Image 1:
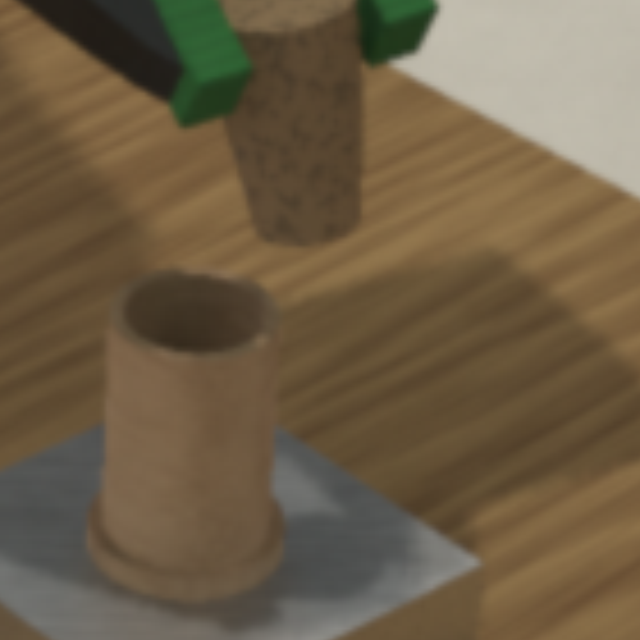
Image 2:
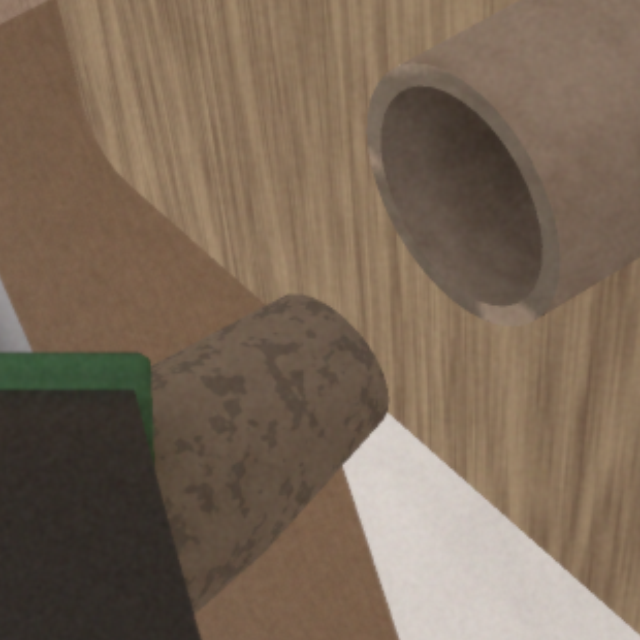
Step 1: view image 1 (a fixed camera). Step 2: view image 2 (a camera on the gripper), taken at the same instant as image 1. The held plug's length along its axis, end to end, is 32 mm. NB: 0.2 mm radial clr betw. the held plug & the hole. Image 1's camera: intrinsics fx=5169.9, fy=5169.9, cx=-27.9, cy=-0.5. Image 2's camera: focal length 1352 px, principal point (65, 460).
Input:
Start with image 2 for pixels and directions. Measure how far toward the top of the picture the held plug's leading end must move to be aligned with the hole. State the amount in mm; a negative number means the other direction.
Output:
6.3
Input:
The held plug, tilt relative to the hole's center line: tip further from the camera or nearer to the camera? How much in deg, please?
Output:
9° further
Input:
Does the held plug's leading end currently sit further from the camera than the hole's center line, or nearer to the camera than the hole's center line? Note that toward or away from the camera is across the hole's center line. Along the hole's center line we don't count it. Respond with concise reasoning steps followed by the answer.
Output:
Image 2: tip at (327, 362), hole at (456, 199)
Image 1: tip at (307, 222), hole at (195, 313)
Let g be the gap along the axis, d the offset away from image 2's camera, and s the offset downward in image 2
s ≈ 6.3 mm
In image 2 it looks 16.0 mm out along the axis: 0.87 g + 0.5 d - 0.02 s = 16.0
In image 1 it looks 14.2 mm across the axis (right is positive): 1.0 d - 0.07 s = 14.2
Solving: g = 10.1 mm, d = 14.6 mm
Answer: further
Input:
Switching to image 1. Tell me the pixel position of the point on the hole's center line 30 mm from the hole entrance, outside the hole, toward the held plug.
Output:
(203, 117)
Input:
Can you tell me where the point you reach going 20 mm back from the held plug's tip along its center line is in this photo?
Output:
(290, 84)
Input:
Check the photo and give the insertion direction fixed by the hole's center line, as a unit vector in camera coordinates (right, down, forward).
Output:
[-0.01, 0.87, 0.50]
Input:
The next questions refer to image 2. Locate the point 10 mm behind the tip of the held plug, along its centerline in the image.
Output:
(245, 426)
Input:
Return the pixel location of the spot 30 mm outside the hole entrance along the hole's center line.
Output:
(134, 383)
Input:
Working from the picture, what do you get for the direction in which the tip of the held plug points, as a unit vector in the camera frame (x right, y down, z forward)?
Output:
[0.76, -0.56, 0.33]
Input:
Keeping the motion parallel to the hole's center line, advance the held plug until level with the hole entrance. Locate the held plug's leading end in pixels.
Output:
(420, 308)
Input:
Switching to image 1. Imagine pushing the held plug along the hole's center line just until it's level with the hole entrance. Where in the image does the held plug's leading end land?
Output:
(303, 287)
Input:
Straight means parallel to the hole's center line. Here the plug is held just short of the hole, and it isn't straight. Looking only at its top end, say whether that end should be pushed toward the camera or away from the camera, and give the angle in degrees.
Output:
Toward the camera, 6°
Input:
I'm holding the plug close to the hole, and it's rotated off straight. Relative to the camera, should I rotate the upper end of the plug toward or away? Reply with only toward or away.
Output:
toward
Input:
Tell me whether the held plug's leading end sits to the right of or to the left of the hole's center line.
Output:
right
